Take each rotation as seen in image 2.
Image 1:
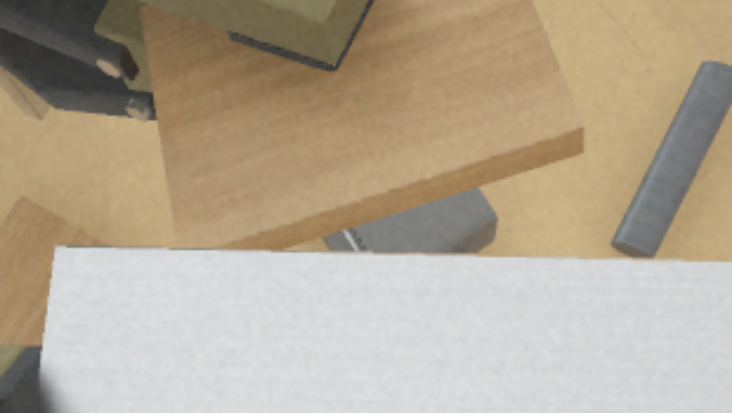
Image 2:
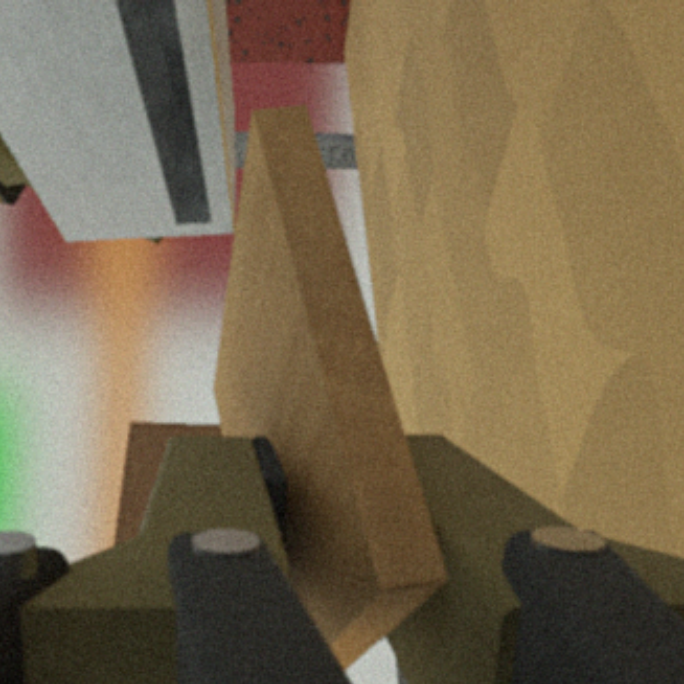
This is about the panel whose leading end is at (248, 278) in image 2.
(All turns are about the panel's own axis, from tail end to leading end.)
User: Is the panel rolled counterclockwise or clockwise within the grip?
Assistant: clockwise

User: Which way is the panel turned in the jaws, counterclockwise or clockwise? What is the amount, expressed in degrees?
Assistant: 3° clockwise
